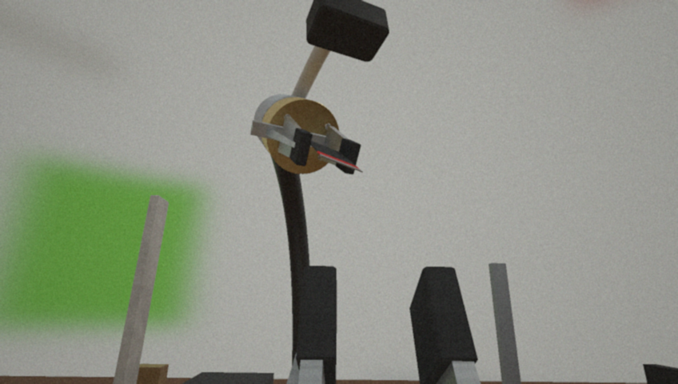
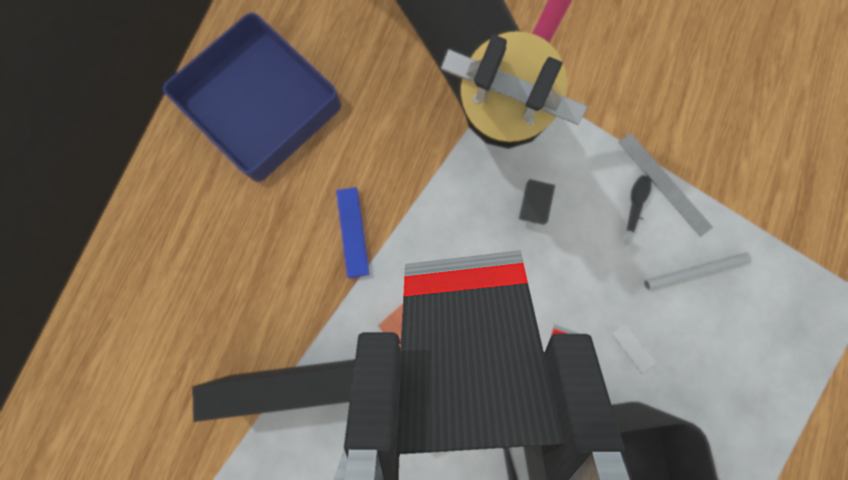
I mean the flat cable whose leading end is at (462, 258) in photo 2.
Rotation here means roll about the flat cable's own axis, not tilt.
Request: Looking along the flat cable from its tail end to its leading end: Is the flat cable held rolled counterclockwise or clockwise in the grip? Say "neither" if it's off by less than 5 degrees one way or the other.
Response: Counterclockwise
